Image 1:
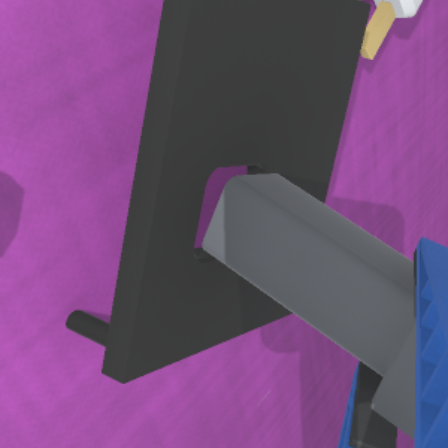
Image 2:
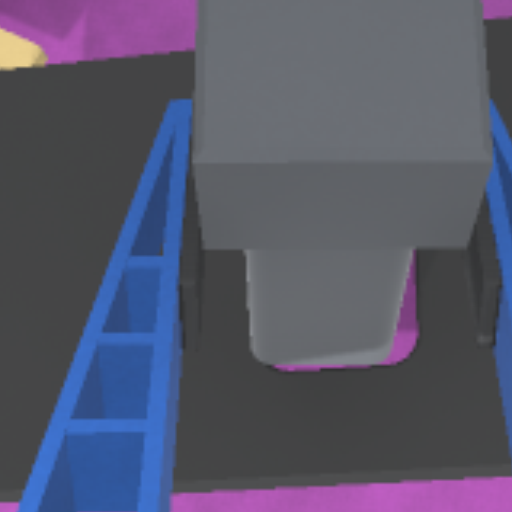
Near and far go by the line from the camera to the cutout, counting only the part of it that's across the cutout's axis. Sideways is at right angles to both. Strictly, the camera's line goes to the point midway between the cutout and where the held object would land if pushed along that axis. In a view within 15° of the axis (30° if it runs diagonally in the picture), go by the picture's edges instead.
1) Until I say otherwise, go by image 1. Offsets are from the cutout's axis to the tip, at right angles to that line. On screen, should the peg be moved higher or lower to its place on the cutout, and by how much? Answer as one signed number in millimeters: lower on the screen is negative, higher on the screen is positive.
-0.9 mm
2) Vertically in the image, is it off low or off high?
High
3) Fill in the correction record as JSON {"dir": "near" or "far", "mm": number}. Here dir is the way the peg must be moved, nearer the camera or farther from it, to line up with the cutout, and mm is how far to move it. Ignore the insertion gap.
{"dir": "far", "mm": 2.7}
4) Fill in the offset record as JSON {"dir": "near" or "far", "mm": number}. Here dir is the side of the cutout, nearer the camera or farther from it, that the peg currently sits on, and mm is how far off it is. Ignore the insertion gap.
{"dir": "near", "mm": 2.7}
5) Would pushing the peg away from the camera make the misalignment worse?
No
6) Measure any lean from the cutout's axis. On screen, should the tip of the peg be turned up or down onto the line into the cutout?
down
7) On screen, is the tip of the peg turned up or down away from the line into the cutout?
up
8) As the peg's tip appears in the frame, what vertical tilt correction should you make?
Tip tilted down
